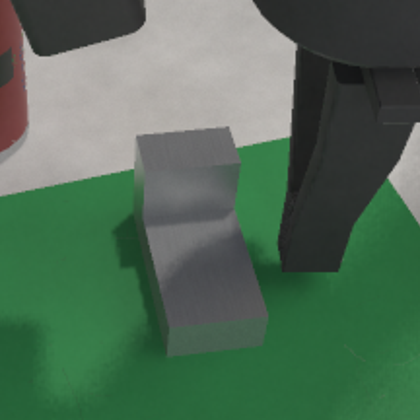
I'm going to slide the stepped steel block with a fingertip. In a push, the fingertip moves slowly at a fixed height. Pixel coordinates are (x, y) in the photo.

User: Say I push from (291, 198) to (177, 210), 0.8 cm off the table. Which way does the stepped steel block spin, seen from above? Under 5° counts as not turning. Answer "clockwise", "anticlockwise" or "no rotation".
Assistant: anticlockwise
